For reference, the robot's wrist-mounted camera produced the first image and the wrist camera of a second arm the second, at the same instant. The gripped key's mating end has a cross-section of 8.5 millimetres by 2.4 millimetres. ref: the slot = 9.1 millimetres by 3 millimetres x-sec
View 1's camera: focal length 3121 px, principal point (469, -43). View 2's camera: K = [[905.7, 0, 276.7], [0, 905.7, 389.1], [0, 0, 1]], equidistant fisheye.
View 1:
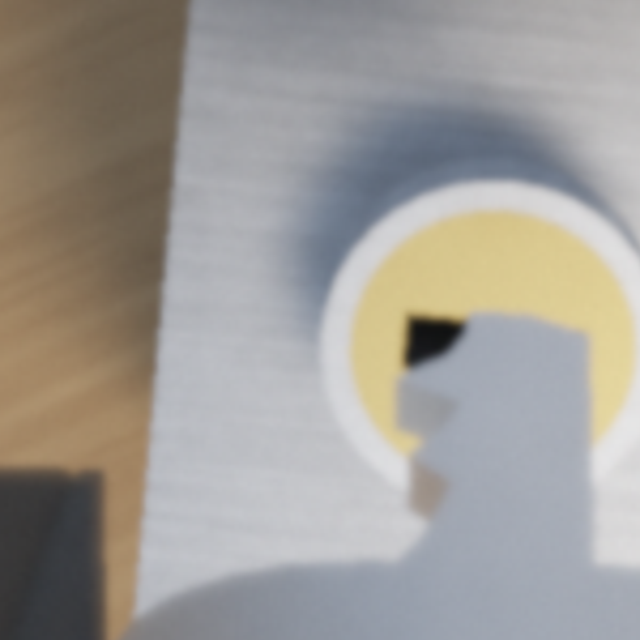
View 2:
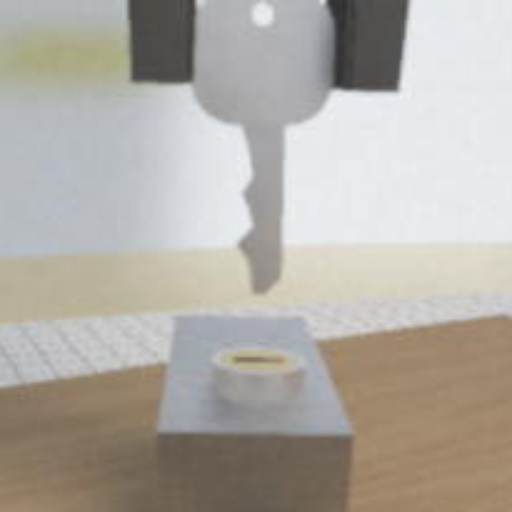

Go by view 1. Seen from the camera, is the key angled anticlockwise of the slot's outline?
Yes
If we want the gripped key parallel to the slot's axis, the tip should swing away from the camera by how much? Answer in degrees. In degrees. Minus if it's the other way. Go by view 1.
2.2
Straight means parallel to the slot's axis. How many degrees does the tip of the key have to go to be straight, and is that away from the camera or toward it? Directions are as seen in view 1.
2.2°, away from the camera
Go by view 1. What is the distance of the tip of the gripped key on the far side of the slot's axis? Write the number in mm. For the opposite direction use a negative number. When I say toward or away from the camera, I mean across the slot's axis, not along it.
-4.1
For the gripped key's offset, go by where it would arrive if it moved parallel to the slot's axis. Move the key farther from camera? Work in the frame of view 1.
Yes
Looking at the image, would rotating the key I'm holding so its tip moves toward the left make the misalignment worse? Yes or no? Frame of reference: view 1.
No
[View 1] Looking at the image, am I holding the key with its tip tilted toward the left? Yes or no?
No
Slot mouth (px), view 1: (493, 349)
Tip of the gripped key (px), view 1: (497, 337)
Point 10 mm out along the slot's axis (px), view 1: (495, 411)
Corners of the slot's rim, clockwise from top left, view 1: (405, 311), (587, 330), (580, 387), (399, 369)
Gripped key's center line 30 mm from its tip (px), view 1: (479, 601)
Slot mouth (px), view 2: (258, 360)
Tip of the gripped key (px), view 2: (258, 292)
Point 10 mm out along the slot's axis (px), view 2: (260, 306)
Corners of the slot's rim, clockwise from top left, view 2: (233, 357), (282, 358), (284, 363), (233, 361)
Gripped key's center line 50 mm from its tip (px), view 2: (263, 14)
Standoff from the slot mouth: 11.6 mm
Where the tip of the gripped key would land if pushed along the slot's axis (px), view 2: (255, 353)
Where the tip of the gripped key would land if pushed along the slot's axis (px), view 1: (495, 270)
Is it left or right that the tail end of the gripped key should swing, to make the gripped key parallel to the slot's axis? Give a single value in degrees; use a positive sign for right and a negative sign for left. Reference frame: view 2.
1.4
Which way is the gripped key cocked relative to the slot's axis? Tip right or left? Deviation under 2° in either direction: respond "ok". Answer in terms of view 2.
ok
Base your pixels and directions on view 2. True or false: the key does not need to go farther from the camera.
True
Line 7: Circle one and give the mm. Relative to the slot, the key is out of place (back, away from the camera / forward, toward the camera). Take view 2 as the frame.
Back, away from the camera, 4.0 mm
